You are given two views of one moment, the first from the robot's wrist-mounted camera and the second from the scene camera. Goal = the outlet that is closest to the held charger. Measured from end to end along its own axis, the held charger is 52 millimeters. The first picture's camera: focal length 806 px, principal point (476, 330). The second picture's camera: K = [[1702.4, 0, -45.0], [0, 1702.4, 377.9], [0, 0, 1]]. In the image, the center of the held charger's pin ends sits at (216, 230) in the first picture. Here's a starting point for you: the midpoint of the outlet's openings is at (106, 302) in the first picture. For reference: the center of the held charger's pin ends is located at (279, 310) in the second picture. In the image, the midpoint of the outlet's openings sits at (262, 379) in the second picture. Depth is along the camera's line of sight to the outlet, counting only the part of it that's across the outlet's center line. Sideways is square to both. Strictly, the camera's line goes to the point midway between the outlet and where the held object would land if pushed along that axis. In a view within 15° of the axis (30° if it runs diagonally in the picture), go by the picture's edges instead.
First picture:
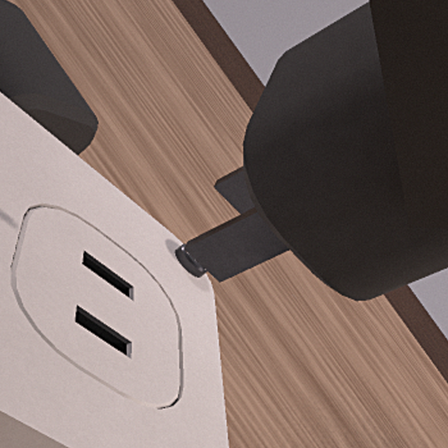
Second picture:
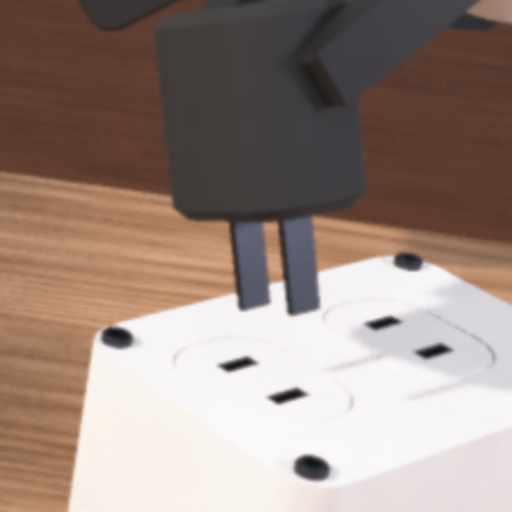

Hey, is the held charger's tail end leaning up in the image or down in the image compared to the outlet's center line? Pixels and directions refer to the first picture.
Down

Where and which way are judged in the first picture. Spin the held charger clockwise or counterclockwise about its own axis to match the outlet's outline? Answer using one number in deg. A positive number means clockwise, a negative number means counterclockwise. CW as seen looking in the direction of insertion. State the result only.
-4

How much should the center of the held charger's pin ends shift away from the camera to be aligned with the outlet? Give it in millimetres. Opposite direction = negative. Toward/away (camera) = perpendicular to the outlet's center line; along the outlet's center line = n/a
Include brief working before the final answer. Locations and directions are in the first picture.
The first picture: tip at (216, 230), outlet at (106, 302)
The second picture: tip at (279, 310), outlet at (262, 379)
Let g be the gap along the axis, d the offset away from the first picture's camera, and s the offset downward in the first picture
s ≈ 1.6 mm
In the first picture it looks 16.1 mm out along the axis: 0.89 g + 0.45 d = 16.1
In the second picture it looks 12.1 mm out along the axis: 0.89 g - 0.41 d - 0.2 s = 12.1
Solving: g = 15.9 mm, d = 4.3 mm
Final answer: -4.3

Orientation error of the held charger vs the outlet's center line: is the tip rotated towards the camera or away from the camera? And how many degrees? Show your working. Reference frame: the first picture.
If it were straight, the held charger would be seen about 72° from end-on
It's seen about 52° from end-on
Its tail end leans 72 - 52 = 20° towards the camera, so its tip points away from the camera
Final answer: 20° away
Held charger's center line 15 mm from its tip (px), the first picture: (304, 186)
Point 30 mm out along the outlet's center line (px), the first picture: (285, 158)
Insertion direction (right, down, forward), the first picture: [-0.80, 0.58, 0.15]
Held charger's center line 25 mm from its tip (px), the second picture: (264, 165)
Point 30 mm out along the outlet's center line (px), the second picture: (294, 225)
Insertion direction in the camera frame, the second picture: [-0.09, 0.87, 0.48]
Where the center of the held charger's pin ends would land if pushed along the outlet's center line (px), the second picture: (262, 391)
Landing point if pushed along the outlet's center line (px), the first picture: (126, 302)
